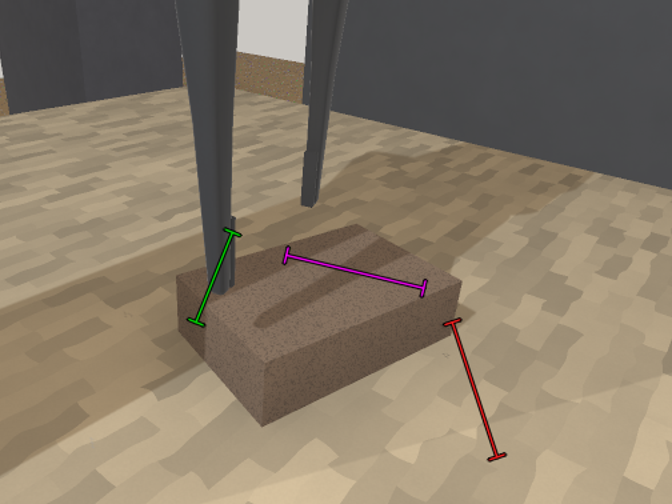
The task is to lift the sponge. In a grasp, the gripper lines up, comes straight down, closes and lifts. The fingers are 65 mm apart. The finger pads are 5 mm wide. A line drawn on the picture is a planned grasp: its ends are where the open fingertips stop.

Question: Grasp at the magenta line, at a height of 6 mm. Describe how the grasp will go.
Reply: It slips out as the fingers close.
